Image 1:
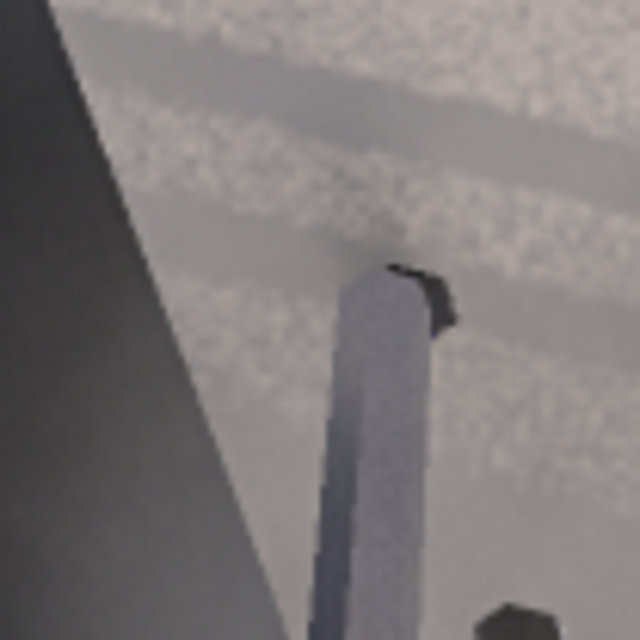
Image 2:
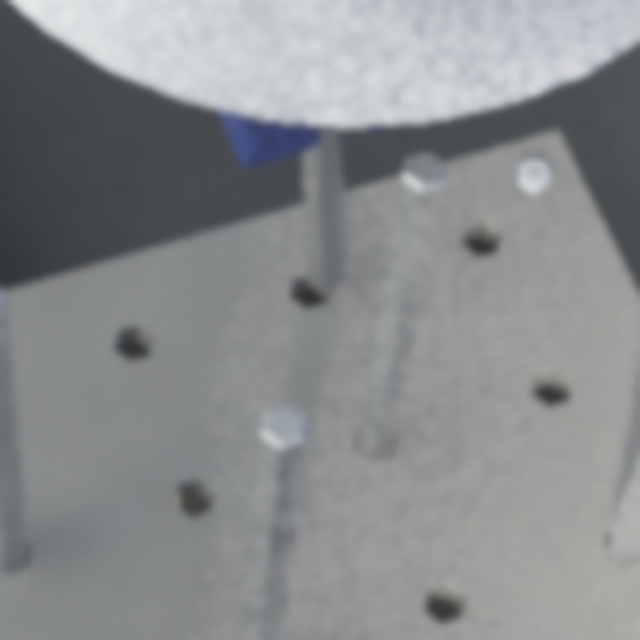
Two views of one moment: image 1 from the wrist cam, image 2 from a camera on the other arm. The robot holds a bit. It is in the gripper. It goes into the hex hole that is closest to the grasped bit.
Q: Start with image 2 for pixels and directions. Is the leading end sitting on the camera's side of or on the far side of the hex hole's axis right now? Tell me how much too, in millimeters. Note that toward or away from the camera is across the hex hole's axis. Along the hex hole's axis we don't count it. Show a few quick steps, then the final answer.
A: Image 2: leading end at (326, 277), hex hole at (310, 290)
Image 1: leading end at (386, 297), hex hole at (405, 307)
Let g be the gap along the axis, d the offset away from image 2's camera, and s the offset to the right in image 2
s ≈ 1.6 mm
In image 2 it looks 1.7 mm out along the axis: 0.51 g + 0.86 d = 1.7
In image 1 it looks -0.4 mm out along the axis: 0.73 g - 0.14 d - 0.67 s = -0.4
Solving: g = 1.2 mm, d = 1.3 mm
=> 1.3 mm to the far side
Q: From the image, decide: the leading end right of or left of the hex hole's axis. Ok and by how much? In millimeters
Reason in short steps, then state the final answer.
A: Leading end at (326, 277), hex hole at (310, 290)
Gap along the axis ≈ 1.2 mm
Pushed straight in, it lands at (325, 283)
Its miss has a component of 13.7 px right
Scale that way ≈ 8.59 px/mm
Offset = 13.7 / 8.59 = 1.6 mm
=> 1.6 mm right
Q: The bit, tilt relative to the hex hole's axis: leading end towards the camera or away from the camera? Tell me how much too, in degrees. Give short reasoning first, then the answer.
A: If it were straight, the bit would be seen about 31° from end-on
It's seen about 34° from end-on
Its tail end leans 34 - 31 = 3° away from the camera, so its leading end points towards the camera
=> 3 degrees towards
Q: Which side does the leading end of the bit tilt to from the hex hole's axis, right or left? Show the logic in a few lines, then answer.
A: Leading end at (326, 277)
20 mm back along its center line: (323, 176)
If it were straight, that would be at (337, 184)
The difference has a component of 15.8 px left
At about 9.16 px/mm, that's 15.8 / 9.16 = 1.7 mm
Its tail end leans asin(1.7 / 20) = 5° that way, so its leading end points right
=> right
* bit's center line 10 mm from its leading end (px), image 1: (372, 508)
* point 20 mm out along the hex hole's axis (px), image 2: (321, 198)
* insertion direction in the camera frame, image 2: [0.00, 0.45, 0.89]
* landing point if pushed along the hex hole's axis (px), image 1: (385, 276)
